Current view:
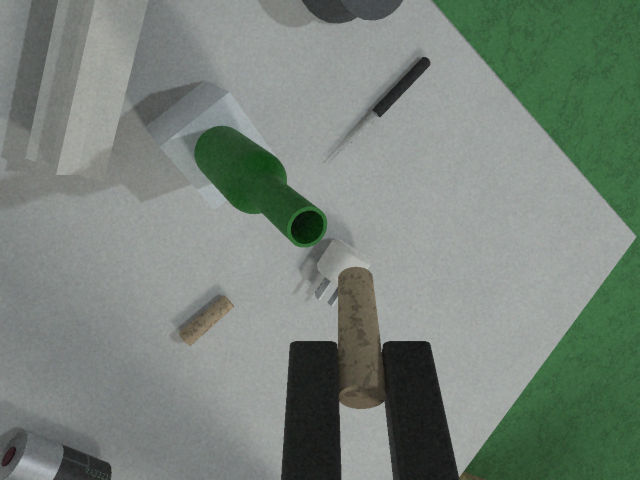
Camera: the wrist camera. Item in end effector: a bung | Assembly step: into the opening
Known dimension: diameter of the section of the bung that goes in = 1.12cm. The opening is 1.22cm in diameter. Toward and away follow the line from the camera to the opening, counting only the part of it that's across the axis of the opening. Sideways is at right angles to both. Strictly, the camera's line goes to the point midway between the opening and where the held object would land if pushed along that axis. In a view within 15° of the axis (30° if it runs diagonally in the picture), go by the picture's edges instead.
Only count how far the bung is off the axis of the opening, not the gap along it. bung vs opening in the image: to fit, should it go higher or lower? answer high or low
high

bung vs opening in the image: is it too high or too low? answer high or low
low

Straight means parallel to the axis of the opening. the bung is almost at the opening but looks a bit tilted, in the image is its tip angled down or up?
its tip is angled up.

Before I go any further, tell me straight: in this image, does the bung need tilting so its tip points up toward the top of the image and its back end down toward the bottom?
No

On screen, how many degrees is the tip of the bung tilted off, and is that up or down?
32°, up

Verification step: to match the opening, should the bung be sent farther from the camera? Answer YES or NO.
NO

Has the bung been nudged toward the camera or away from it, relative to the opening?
Away from it
